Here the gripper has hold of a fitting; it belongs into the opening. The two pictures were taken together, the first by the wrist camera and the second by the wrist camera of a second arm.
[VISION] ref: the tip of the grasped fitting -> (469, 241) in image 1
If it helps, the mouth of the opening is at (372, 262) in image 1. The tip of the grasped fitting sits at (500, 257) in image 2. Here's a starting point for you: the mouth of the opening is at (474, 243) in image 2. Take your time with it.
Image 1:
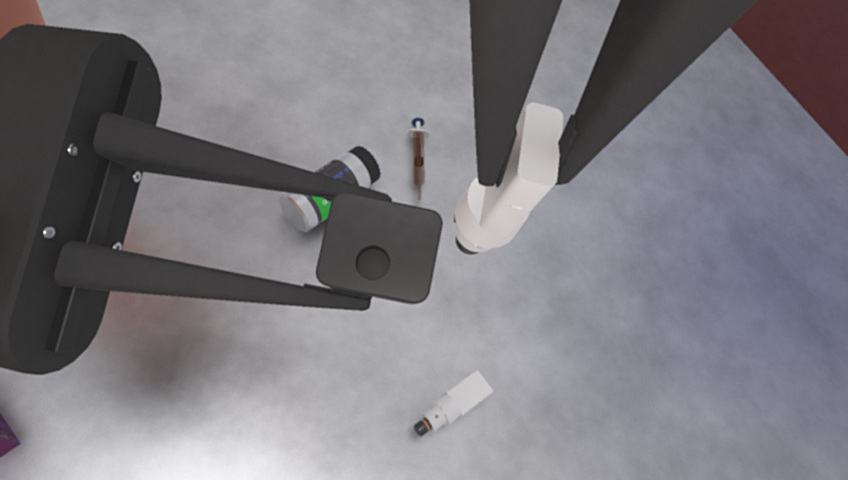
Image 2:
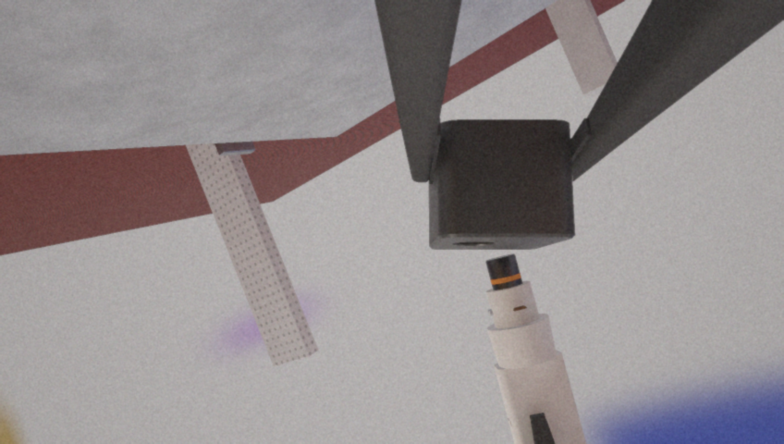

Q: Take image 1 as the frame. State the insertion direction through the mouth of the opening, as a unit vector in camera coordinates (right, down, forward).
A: [-0.07, 0.13, 0.99]

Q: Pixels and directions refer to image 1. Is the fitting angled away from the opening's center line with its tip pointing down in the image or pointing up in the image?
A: down

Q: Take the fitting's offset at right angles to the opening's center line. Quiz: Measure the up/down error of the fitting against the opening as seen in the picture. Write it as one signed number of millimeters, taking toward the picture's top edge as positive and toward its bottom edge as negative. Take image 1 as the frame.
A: +7.4 mm

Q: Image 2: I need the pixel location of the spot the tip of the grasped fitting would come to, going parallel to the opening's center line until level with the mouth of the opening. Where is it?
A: (499, 252)

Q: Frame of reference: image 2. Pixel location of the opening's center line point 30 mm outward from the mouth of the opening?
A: (476, 355)

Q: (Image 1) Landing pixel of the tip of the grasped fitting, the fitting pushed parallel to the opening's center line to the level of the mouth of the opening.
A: (468, 242)

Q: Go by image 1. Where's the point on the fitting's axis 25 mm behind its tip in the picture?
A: (489, 213)

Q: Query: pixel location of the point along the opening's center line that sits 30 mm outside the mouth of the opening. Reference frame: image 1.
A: (370, 253)

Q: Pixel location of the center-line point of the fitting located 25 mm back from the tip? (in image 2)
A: (519, 329)

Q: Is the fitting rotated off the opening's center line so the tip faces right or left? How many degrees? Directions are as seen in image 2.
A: 13.3° left

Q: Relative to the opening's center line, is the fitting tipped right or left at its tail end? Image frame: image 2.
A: right
